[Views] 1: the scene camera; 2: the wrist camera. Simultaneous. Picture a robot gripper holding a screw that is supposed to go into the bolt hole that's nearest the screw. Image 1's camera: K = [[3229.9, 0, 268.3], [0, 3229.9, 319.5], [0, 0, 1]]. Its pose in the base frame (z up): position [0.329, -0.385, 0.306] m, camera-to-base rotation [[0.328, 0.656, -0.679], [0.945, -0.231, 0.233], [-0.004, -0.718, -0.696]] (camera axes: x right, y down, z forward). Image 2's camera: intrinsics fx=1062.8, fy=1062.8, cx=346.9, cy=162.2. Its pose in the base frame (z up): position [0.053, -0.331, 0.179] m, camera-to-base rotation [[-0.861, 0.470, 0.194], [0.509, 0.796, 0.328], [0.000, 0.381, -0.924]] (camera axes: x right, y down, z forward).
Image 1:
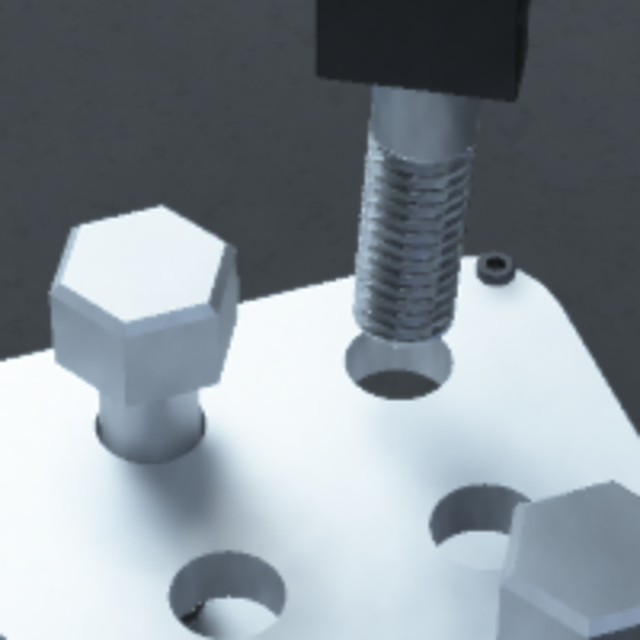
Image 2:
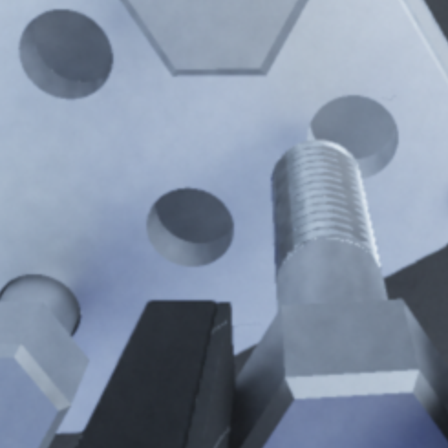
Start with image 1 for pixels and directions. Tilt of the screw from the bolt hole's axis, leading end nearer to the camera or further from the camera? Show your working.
If it were straight, the screw would be seen about 46° from end-on
It's seen about 50° from end-on
Its rear end leans 50 - 46 = 4° further from the camera, so its leading end points nearer to the camera
Final answer: nearer

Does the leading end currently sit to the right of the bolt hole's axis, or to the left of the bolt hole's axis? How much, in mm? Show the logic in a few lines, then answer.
Leading end at [402, 316], bolt hole at [398, 361]
Gap along the axis ≈ 12.2 mm
Pushed straight in, it lands at [400, 391]
Its miss has a component of 2.5 px to the right
Scale that way ≈ 8.58 px/mm
Offset = 2.5 / 8.58 = 0.3 mm
Final answer: 0.3 mm right

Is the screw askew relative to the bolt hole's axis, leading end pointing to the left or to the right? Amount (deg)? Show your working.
Leading end at [402, 316]
30 mm back along its center line: [426, 102]
If it were straight, that would be at [409, 115]
The difference has a component of 16.3 px to the right
At about 9.34 px/mm, that's 16.3 / 9.34 = 1.7 mm
Its rear end leans asin(1.7 / 30) = 3° that way, so its leading end points to the left
Final answer: 3 deg left

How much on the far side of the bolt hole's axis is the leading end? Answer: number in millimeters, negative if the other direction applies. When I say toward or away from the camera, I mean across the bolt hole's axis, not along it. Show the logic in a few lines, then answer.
Image 1: leading end at [402, 316], bolt hole at [398, 361]
Image 2: leading end at [315, 179], bolt hole at [353, 138]
Let g be the gap along the axis, d the offset away from image 1's camera, and s the offset to the right in image 1
s ≈ 0.3 mm
In image 1 it looks 5.1 mm out along the axis: 0.71 g + 0.7 d = 5.1
In image 2 it looks -5.0 mm across the axis (right is positive): 0.99 d + 0.13 s = -5.0
Solving: g = 12.2 mm, d = -5.1 mm
Final answer: -5.1

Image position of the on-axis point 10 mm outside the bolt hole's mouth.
[400, 299]

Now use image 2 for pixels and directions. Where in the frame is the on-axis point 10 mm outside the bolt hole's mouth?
[353, 165]

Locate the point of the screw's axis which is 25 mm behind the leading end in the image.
[328, 278]

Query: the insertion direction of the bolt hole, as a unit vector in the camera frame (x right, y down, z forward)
[0.00, -0.38, 0.92]

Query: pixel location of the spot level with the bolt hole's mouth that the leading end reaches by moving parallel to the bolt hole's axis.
[318, 145]

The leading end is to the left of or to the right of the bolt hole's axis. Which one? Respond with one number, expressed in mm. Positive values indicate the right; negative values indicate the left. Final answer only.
-4.9
